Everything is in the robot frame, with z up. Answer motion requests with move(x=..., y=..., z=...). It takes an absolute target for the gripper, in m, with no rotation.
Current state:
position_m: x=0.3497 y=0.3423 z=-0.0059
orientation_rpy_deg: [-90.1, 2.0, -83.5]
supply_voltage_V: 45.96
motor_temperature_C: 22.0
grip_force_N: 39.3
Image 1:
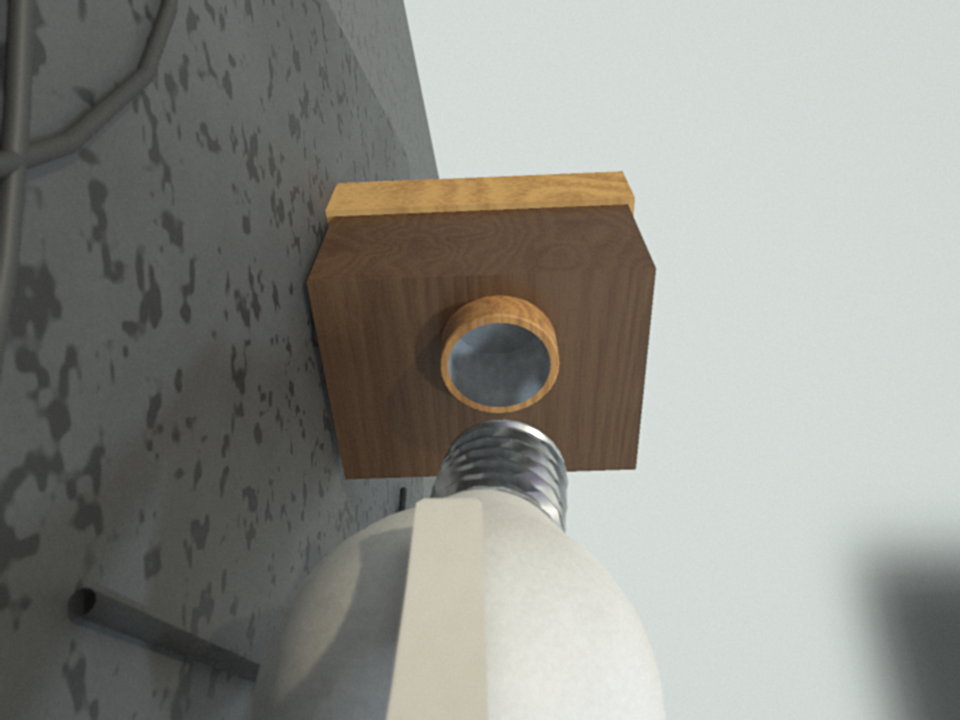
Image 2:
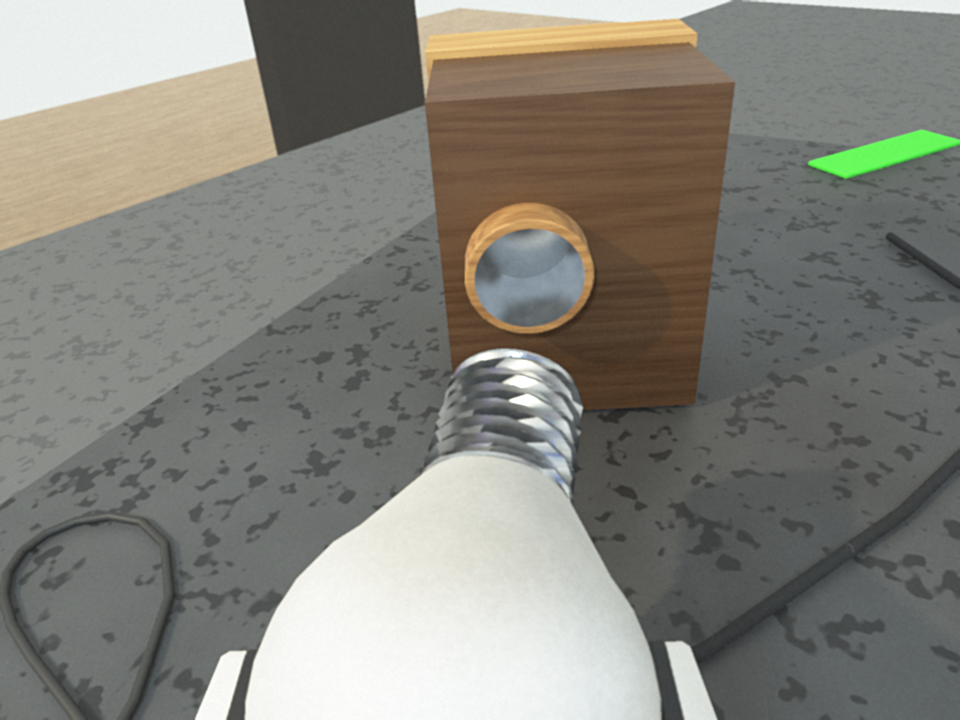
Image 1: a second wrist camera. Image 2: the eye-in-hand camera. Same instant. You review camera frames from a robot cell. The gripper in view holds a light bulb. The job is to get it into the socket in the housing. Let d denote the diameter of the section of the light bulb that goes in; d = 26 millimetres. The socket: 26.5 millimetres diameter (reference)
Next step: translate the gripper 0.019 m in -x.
move(x=0.3307, y=0.3423, z=-0.0059)
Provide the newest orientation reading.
[-90.1, 2.0, -83.5]
